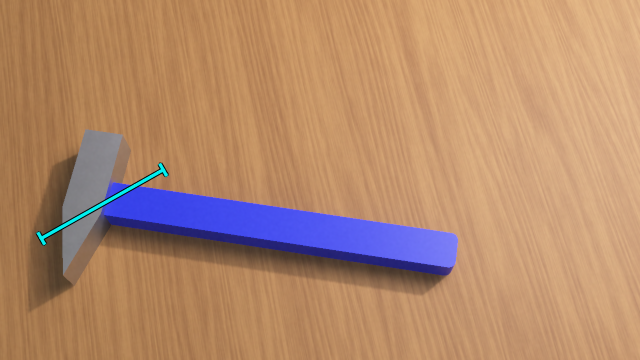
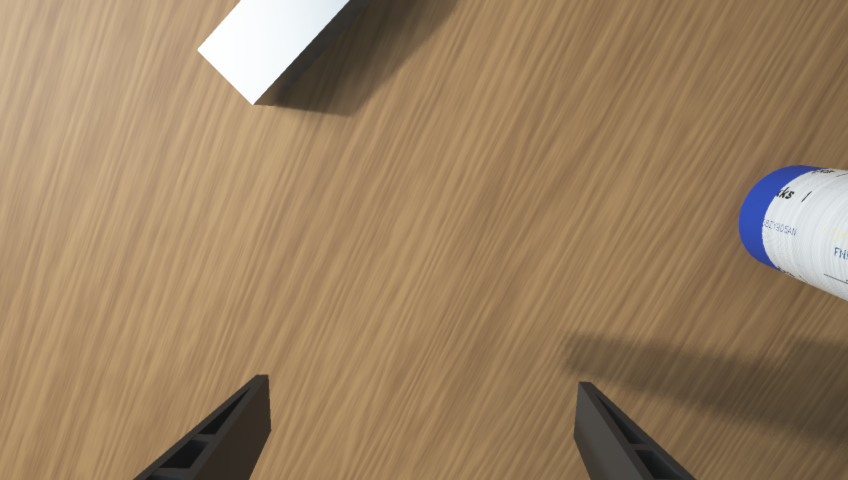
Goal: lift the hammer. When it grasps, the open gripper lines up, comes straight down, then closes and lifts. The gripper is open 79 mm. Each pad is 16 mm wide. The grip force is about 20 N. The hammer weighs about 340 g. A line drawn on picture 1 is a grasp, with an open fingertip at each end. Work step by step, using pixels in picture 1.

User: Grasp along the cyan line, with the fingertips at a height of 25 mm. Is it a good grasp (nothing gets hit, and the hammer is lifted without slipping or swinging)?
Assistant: Open fingertips: [41, 238] and [163, 169]
Way in: clear.
Between the pads: nothing. They close 2 mm short of it.
Answer: No
